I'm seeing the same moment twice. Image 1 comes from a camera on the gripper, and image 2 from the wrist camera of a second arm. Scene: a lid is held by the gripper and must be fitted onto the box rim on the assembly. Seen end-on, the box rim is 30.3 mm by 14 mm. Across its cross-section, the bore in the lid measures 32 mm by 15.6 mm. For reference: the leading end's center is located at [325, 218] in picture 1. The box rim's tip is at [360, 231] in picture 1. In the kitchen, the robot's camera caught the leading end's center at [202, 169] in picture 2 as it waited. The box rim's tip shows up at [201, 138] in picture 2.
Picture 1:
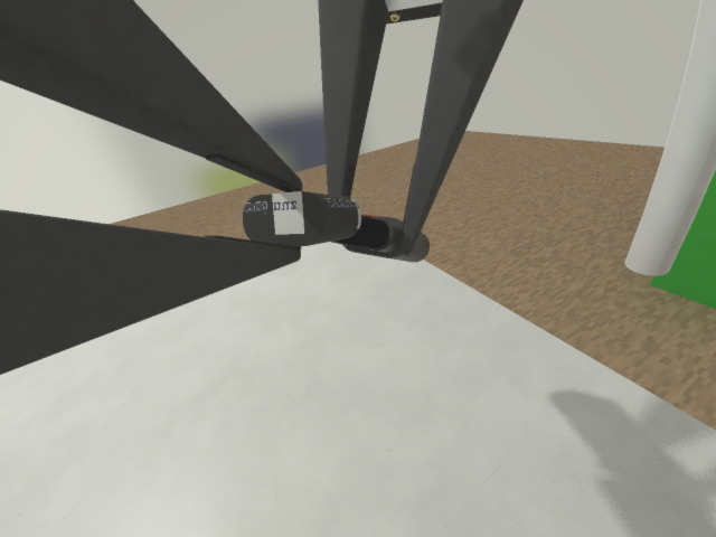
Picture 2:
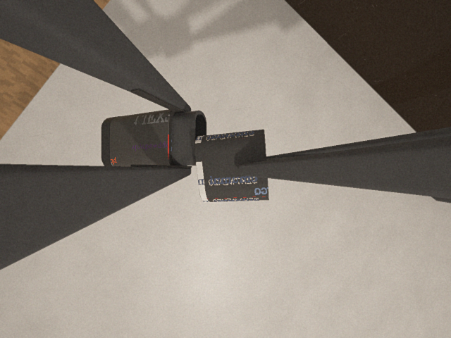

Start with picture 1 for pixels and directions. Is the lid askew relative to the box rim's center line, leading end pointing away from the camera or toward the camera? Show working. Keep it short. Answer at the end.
Leading end at [325, 218]
30 mm back along its center line: [287, 220]
If it were straight, that would be at [284, 205]
The difference has a component of 6.2 px toward the camera
At about 2.23 px/mm, that's 6.2 / 2.23 = 2.8 mm
Its back end leans asin(2.8 / 30) = 5° that way, so its leading end points away from the camera
Answer: away
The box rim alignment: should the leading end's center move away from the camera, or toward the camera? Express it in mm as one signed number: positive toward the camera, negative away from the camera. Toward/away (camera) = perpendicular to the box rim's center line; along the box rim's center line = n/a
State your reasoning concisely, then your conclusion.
Picture 1: leading end at [325, 218], box rim at [360, 231]
Picture 2: leading end at [202, 169], box rim at [201, 138]
Let g be the gap along the axis, d the offset away from picture 1's camera, and s the offset downward in picture 1
s ≈ -0.6 mm
In picture 1 it looks 17.0 mm out along the axis: 0.41 g + 0.91 d = 17.0
In picture 2 it looks -0.8 mm out along the axis: 0.88 g - 0.16 d + 0.44 s = -0.8
Solving: g = 2.6 mm, d = 17.5 mm
Answer: 17.5
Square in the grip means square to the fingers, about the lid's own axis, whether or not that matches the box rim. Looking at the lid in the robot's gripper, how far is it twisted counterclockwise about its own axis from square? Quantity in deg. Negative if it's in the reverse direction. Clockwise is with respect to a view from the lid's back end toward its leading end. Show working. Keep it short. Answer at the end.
Across its leading end, its midline runs from [324, 197] to [326, 239]
Square in the fingers, that would run from [324, 197] to [326, 239]
So it's rolled about 0°
Answer: 0
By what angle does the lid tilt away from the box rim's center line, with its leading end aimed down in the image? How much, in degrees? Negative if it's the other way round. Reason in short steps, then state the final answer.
Leading end at [325, 218]
30 mm back along its center line: [287, 220]
If it were straight, that would be at [284, 205]
The difference has a component of 13.3 px down in the image
At about 2.76 px/mm, that's 13.3 / 2.76 = 4.8 mm
Its back end leans asin(4.8 / 30) = 9° that way, so its leading end points up in the image
Answer: -9
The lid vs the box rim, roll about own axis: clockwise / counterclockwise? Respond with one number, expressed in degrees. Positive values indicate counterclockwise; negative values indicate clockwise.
9
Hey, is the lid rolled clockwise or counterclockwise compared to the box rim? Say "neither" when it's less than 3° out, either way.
counterclockwise
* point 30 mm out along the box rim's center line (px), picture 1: [326, 220]
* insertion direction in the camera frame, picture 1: [0.41, 0.01, 0.91]
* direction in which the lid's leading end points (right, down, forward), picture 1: [0.37, -0.17, 0.91]
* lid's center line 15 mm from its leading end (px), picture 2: [230, 167]
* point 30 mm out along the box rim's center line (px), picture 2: [254, 134]
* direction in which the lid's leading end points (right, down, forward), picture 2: [-0.98, 0.07, 0.21]
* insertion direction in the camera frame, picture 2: [-0.93, 0.00, 0.37]
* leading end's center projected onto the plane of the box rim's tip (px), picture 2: [198, 169]
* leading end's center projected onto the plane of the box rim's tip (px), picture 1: [327, 219]
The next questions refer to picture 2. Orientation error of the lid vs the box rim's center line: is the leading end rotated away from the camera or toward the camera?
toward
